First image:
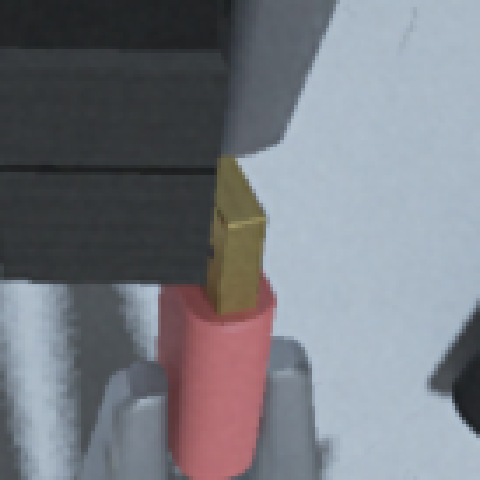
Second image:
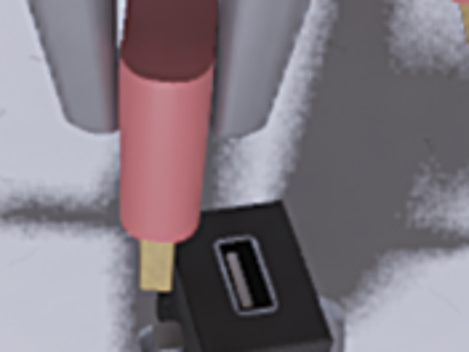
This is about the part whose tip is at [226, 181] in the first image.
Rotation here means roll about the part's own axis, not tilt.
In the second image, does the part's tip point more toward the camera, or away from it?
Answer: away
